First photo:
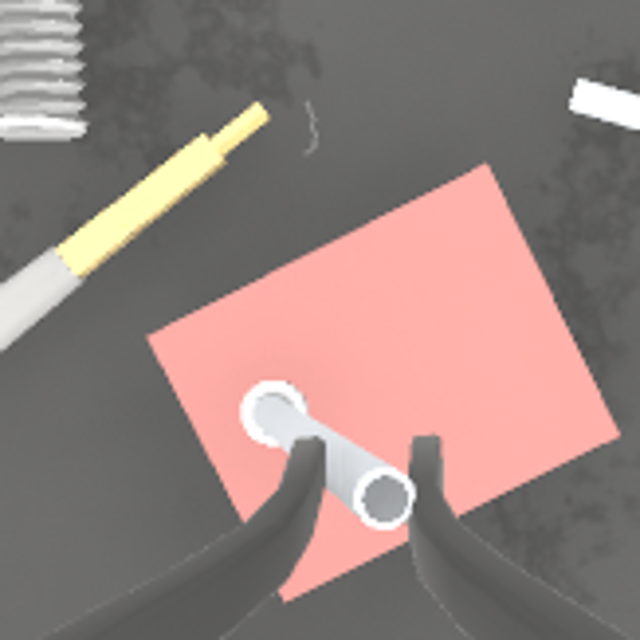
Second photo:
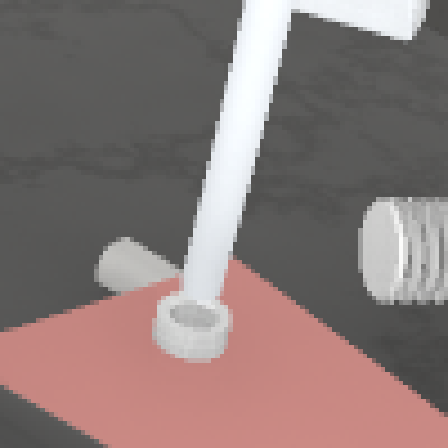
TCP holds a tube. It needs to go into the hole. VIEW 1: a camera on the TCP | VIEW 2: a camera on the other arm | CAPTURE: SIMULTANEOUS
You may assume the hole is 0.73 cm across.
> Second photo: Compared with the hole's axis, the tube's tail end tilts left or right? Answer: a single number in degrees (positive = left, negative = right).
-3

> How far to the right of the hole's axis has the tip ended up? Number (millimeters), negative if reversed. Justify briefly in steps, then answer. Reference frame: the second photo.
Tip at [200, 286], hole at [194, 312]
Gap along the axis ≈ 4.8 mm
Pushed straight in, it lands at [195, 313]
Its miss has a component of 1.2 px right
Scale that way ≈ 6.64 px/mm
Offset = 1.2 / 6.64 = 0.2 mm
=> +0.2

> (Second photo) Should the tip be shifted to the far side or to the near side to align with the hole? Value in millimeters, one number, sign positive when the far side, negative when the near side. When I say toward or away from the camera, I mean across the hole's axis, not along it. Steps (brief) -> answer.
Tip at [200, 286], hole at [194, 312]
Gap along the axis ≈ 4.8 mm
Pushed straight in, it lands at [195, 313]
Its miss has a component of 0.6 px to the near side
Scale that way ≈ 3.6 px/mm
Offset = 0.6 / 3.6 = 0.2 mm
=> +0.2

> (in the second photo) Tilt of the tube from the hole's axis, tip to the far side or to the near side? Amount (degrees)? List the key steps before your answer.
If it were straight, the tube would be seen about 58° from end-on
It's seen about 46° from end-on
Its tail end leans 58 - 46 = 12° to the near side, so its tip points to the far side
=> Far side, 12°
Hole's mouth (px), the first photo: [273, 413]
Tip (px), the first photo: [270, 413]
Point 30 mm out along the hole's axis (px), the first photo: [248, 420]
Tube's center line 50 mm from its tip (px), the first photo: [304, 438]
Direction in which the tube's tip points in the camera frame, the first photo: [-0.22, -0.14, 0.96]
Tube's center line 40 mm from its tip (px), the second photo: [252, 75]
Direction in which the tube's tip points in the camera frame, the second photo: [-0.01, 0.68, 0.73]
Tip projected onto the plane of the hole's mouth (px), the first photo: [274, 412]
